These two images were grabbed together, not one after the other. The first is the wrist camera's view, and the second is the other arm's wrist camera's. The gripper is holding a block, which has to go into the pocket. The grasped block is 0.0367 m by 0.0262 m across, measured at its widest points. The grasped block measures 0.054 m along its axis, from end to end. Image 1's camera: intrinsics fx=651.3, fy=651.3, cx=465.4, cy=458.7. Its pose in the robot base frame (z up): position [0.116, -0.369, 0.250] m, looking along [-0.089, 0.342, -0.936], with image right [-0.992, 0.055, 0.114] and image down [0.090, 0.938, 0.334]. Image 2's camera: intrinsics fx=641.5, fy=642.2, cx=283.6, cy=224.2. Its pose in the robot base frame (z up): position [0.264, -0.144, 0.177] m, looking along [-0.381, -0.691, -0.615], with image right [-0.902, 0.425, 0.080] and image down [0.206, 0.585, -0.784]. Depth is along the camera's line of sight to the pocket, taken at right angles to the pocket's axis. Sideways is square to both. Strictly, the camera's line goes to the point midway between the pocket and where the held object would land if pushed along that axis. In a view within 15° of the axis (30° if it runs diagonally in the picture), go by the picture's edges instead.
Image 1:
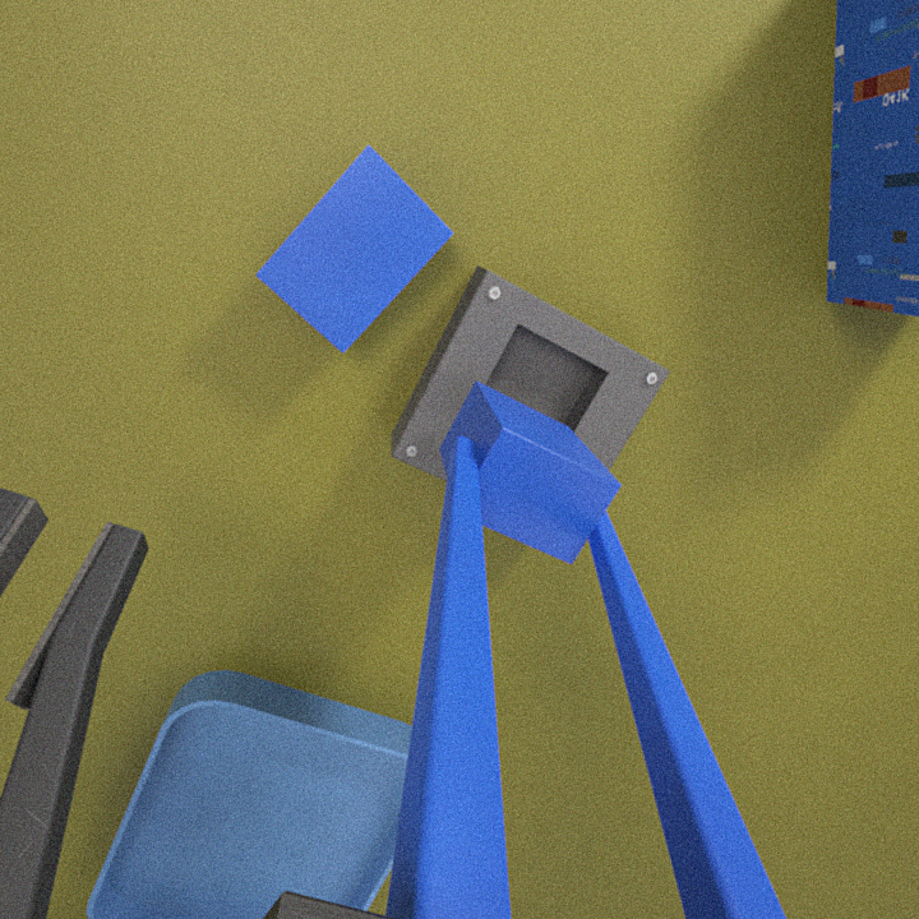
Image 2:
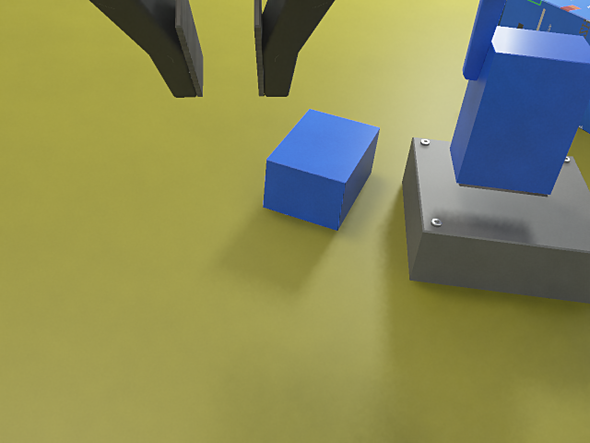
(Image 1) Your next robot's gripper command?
Move the block 17 mm right and 15 mm up in the image. Then slide it straight in.
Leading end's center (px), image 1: [504, 437]
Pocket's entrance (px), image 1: [545, 383]
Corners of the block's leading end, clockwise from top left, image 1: [475, 380], [568, 427], [531, 490], [439, 448]
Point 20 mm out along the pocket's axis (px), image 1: [559, 396]
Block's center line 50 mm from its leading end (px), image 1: [535, 493]
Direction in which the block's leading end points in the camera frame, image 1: [-0.11, -0.33, 0.94]
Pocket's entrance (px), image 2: [498, 173]
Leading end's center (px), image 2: [497, 171]
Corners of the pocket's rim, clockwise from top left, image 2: [452, 152], [534, 162], [548, 197], [459, 186]
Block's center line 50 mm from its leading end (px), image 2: [537, 54]
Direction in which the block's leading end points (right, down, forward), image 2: [-0.08, 0.78, 0.61]
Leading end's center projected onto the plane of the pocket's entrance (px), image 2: [488, 199]
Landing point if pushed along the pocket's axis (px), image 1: [497, 425]
